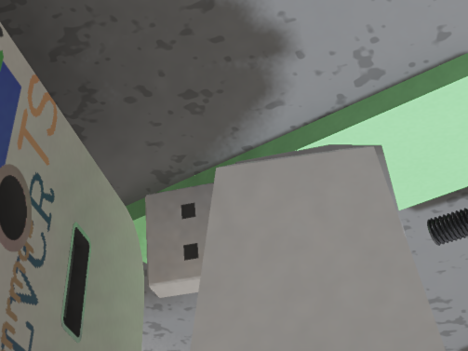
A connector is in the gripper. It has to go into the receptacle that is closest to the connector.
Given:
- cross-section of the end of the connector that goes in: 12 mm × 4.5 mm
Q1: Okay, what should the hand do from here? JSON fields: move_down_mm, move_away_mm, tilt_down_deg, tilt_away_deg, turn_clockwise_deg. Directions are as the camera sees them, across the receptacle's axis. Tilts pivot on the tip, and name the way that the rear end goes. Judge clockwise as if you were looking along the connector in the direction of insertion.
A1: {"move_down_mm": 3.2, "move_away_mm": -0.9, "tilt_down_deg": 3, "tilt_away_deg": -1, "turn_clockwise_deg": 5}
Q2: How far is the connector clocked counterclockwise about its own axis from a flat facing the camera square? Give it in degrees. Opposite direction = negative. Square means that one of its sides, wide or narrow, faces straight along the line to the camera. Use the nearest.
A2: -24
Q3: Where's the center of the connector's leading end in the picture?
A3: (151, 245)
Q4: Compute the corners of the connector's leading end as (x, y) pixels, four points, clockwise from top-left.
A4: (144, 194), (155, 208), (158, 298), (146, 286)
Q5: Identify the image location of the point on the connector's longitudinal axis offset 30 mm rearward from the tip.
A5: (392, 204)
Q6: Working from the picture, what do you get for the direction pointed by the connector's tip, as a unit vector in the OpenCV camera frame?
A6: [-0.95, 0.22, 0.21]
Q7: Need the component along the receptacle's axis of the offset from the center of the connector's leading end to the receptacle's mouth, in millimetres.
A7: 10.1 mm
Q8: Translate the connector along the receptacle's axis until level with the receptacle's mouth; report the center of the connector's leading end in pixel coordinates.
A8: (77, 253)
